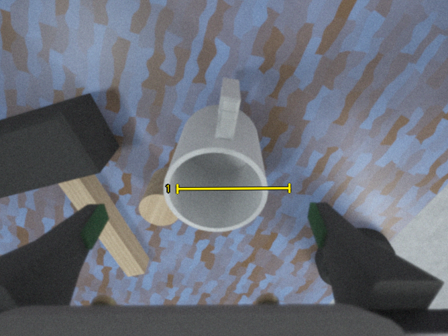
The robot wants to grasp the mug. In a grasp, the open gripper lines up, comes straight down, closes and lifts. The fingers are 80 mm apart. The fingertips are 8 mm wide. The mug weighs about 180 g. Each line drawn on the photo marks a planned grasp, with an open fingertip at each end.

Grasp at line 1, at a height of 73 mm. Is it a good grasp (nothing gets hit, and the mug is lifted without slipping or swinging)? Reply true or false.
false
